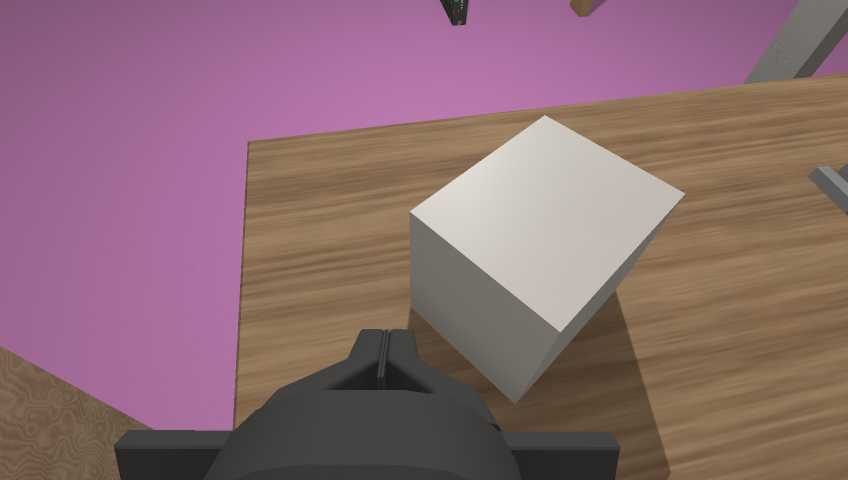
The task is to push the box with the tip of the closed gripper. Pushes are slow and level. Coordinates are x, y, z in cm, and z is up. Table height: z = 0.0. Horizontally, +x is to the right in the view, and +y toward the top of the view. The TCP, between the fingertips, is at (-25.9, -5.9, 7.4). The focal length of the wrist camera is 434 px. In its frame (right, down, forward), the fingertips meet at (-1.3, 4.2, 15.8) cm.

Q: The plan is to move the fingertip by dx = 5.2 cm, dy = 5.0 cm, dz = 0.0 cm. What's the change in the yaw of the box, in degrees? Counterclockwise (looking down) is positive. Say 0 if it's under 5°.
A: 0

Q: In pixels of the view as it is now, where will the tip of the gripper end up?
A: (511, 245)

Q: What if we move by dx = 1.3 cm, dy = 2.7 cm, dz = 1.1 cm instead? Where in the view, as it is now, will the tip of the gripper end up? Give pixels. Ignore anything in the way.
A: (422, 276)

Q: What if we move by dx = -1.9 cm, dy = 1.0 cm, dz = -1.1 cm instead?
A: (343, 340)

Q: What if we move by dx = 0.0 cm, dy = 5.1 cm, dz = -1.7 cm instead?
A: (394, 265)

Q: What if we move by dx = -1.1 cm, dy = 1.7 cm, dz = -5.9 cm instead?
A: (373, 368)
